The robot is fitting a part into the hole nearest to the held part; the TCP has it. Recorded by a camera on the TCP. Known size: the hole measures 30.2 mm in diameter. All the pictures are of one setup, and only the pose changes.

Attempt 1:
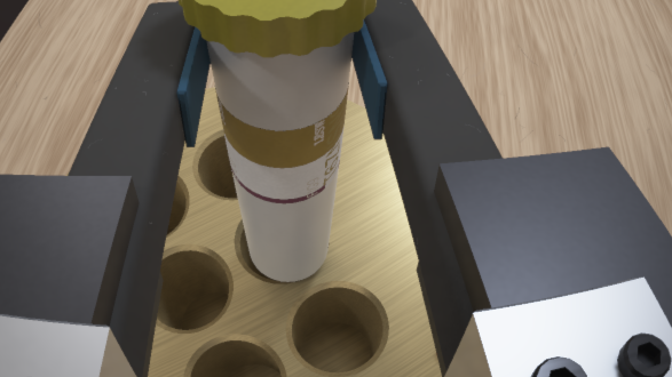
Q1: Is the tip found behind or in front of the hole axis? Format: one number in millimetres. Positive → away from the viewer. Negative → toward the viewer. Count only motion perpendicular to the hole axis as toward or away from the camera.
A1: -3.7
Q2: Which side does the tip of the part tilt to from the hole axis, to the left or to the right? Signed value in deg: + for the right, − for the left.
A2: -2.8
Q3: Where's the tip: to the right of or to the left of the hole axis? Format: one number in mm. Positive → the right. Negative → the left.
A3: 2.0
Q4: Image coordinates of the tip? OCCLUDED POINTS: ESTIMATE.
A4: [288, 246]
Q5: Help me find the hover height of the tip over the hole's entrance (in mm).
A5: 1.8

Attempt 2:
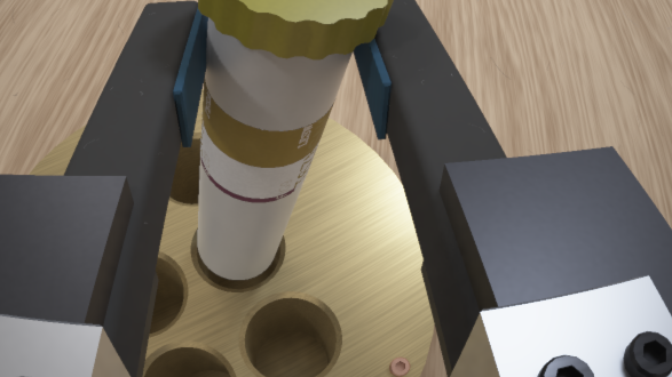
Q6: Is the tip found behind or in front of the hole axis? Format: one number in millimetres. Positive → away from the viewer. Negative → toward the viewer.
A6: 0.0
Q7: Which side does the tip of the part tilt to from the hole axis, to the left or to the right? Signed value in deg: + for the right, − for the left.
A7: -9.7
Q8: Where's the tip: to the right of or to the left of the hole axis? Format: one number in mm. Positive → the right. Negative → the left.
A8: 0.0
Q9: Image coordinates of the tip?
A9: [236, 244]
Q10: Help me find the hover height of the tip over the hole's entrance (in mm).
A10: 3.4
